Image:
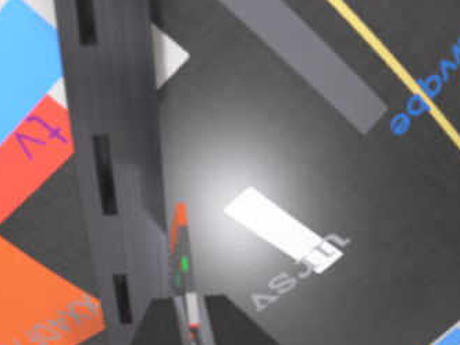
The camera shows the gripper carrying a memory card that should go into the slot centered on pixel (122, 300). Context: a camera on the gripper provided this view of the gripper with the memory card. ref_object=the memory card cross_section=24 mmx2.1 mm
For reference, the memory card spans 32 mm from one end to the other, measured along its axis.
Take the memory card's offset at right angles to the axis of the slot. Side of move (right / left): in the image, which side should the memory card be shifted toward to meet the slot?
Left
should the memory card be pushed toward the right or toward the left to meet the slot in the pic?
toward the left
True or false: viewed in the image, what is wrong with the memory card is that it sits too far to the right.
True
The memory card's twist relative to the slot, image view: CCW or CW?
CW
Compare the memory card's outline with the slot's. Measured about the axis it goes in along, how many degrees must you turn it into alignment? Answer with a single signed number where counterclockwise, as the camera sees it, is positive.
+6.0 degrees
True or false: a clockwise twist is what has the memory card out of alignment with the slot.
True
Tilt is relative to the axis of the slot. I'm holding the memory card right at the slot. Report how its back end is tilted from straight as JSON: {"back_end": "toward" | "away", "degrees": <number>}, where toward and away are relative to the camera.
{"back_end": "away", "degrees": 23.2}
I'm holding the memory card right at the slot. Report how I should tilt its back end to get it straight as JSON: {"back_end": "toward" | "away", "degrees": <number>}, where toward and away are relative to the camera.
{"back_end": "toward", "degrees": 23.2}
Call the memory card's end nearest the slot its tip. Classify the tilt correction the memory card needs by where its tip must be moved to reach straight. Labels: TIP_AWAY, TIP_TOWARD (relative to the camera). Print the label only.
TIP_AWAY
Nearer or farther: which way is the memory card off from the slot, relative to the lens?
Nearer
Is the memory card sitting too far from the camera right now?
No
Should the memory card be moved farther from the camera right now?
Yes
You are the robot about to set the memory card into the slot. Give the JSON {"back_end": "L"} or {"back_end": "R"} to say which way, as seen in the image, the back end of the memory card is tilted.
{"back_end": "R"}
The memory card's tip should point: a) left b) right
b
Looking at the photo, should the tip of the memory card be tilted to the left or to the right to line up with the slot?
To the right.
